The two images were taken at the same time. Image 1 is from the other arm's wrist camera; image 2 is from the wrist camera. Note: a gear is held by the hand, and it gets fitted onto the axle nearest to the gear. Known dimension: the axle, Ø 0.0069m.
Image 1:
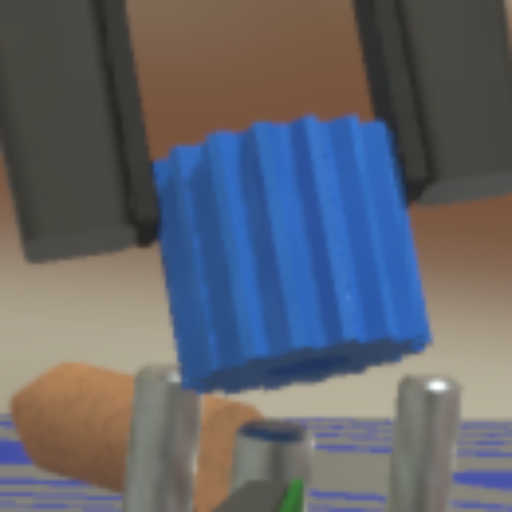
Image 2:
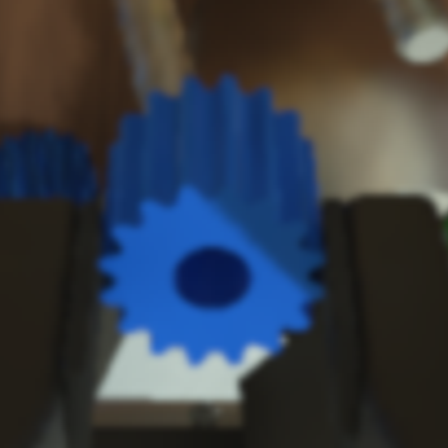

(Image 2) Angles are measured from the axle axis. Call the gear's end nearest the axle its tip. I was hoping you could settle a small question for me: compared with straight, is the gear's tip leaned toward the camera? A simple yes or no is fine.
No
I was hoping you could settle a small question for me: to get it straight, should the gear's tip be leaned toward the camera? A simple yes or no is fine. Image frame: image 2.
Yes
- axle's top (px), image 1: (276, 425)
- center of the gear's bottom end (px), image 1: (308, 366)
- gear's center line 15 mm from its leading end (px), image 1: (279, 201)
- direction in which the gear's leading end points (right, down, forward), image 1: [0.20, 0.96, -0.21]
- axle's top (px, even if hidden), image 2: (179, 132)
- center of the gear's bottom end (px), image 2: (212, 162)
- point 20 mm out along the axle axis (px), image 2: (224, 287)
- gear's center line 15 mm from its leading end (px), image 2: (212, 250)
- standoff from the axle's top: 5 mm
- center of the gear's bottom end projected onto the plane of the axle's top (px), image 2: (201, 124)
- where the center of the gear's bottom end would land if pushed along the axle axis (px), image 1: (302, 426)
